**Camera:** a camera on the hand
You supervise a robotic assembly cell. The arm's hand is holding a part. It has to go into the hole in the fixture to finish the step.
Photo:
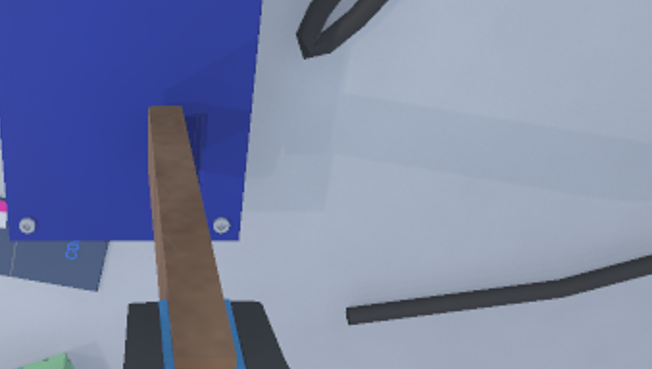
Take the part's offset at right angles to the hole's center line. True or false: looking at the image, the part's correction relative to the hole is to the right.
True
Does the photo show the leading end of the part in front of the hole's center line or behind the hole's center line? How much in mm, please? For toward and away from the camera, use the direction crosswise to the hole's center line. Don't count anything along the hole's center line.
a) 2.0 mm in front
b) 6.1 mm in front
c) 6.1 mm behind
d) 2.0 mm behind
b
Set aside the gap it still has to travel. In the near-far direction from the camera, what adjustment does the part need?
Move it farther from the camera.
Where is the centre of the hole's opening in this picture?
x=183, y=150
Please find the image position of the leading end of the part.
x=164, y=138
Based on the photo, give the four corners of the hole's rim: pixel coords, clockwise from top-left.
x=166, y=117, x=204, y=117, x=200, y=182, x=164, y=182
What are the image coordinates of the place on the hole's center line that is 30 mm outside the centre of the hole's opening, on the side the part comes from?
x=193, y=202
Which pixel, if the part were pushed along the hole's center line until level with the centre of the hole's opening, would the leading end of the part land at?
x=163, y=132
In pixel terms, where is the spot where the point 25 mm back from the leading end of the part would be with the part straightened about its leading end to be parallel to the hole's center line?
x=170, y=180
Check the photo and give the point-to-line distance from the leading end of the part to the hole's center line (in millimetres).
7.5
